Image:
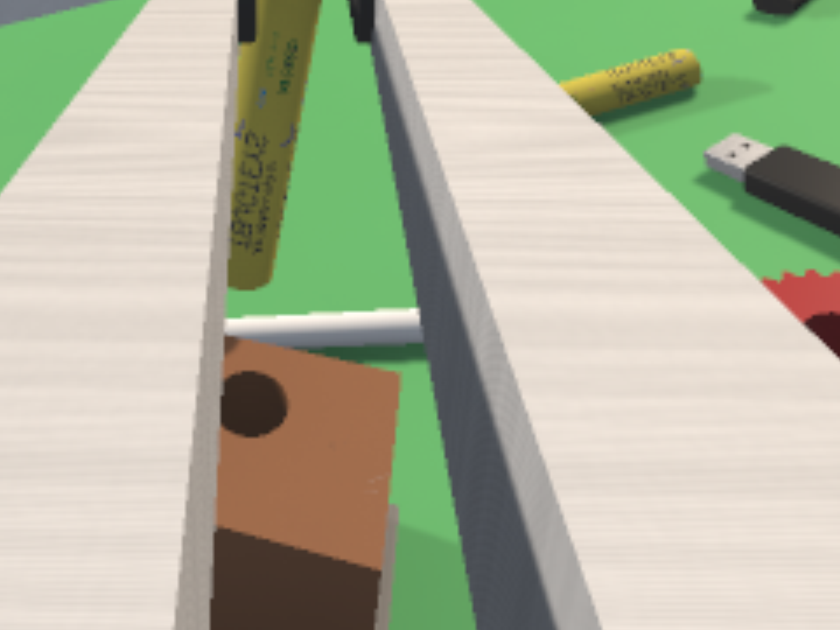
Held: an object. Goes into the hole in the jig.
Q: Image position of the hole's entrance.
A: [250, 402]
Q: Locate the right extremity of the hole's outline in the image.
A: [288, 404]
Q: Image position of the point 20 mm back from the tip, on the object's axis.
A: [256, 170]
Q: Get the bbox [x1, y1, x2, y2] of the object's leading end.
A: [208, 246, 272, 290]
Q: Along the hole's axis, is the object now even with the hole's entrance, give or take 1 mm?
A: No
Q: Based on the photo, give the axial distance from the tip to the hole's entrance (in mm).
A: 9.7
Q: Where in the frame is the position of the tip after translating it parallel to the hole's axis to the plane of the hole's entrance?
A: [239, 309]
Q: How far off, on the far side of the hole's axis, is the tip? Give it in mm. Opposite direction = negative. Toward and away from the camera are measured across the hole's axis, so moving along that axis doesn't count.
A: 19.4
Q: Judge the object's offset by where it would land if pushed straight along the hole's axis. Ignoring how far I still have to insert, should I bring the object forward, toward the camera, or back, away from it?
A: I should bring it forward.
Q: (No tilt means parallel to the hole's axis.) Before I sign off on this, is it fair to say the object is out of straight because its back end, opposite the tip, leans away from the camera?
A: Yes
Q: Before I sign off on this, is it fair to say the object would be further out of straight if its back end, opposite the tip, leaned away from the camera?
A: Yes
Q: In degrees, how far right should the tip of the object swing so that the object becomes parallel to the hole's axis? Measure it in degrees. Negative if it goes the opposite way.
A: 7
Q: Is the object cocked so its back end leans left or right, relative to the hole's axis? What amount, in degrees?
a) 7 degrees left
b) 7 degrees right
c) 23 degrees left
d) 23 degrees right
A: b
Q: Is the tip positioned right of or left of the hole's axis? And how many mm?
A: 2.2 mm left
